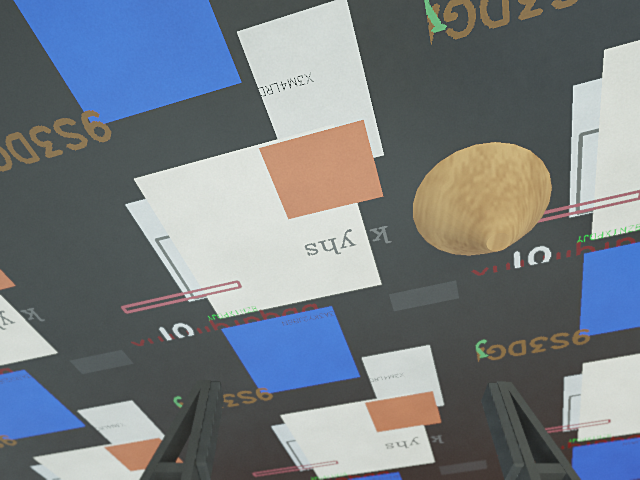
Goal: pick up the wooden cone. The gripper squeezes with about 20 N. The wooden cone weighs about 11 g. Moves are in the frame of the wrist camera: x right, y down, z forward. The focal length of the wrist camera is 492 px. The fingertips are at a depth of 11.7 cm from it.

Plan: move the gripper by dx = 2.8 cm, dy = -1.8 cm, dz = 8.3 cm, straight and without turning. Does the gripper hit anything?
No
